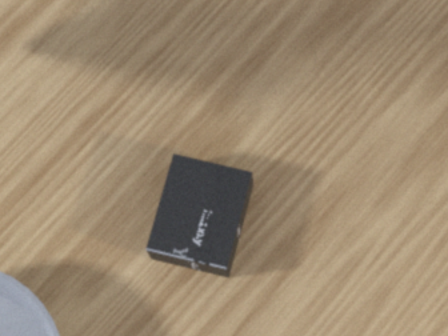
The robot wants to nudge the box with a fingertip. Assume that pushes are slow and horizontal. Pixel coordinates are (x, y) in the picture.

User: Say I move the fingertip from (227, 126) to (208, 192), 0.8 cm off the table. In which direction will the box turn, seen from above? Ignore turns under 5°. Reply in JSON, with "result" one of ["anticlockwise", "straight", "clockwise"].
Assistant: {"result": "straight"}
